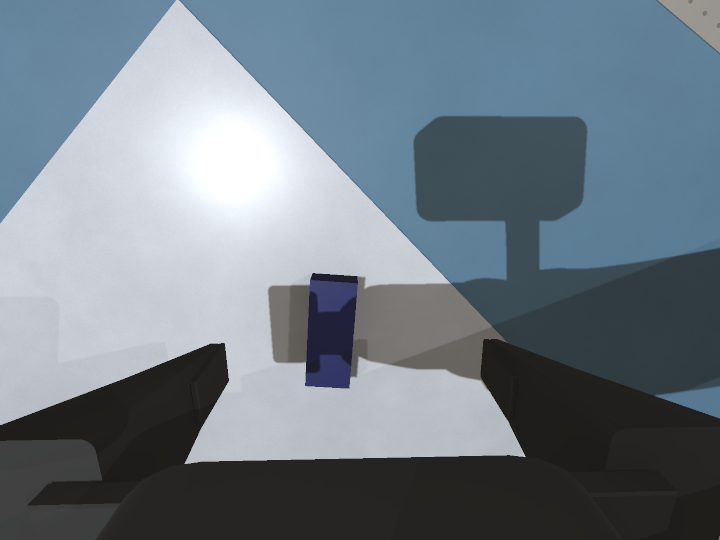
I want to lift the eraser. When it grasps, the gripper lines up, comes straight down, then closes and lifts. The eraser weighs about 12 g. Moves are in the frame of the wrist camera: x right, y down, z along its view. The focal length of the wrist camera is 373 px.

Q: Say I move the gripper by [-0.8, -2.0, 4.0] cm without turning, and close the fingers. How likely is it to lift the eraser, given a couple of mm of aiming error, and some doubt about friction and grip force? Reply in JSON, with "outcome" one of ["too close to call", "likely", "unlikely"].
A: {"outcome": "likely"}
